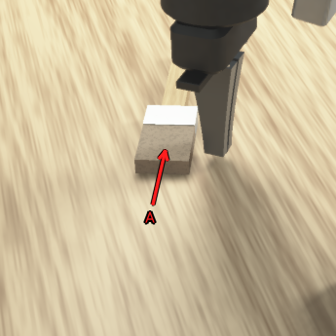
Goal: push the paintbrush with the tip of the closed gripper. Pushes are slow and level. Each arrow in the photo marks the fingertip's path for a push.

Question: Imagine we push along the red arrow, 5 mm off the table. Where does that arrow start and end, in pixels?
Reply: From (153, 203) to (165, 151)

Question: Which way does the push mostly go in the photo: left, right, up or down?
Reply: up

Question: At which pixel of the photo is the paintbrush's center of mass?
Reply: (173, 112)

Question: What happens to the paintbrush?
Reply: It slides along with almost no turn.
